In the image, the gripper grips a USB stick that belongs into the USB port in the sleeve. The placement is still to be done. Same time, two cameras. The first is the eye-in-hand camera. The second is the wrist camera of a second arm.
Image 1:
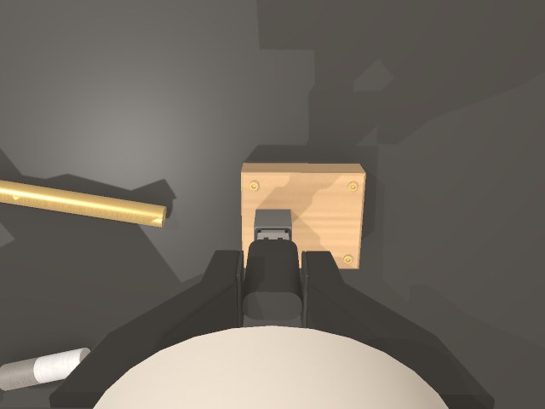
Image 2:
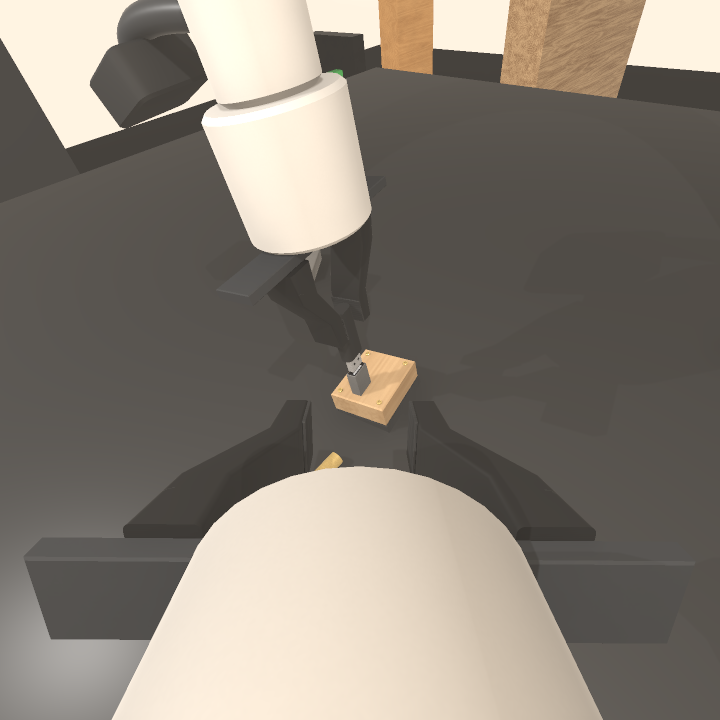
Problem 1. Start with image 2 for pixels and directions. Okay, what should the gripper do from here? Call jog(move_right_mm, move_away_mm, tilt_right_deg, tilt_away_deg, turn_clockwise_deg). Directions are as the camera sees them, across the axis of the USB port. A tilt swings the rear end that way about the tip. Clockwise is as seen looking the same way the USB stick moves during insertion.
jog(-0.1, -0.1, 0, 0, 0)
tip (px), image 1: [273, 237]
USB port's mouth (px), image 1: [272, 236]
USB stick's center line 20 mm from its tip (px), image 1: [272, 260]
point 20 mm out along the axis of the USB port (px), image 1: [272, 258]
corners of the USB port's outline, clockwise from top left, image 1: [257, 229], [288, 230], [288, 241], [257, 241]
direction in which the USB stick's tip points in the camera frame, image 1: [0.01, -0.33, 0.94]
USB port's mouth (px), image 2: [356, 368]
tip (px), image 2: [355, 366]
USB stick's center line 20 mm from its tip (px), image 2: [349, 345]
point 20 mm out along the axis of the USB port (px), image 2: [349, 347]
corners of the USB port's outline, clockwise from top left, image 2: [357, 361], [363, 363], [354, 375], [348, 373]
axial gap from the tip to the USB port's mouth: 2 mm
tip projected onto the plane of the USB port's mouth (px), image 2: [356, 368]
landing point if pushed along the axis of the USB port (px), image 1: [273, 235]
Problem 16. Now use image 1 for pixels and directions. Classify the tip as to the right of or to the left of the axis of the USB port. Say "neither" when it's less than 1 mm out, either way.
neither
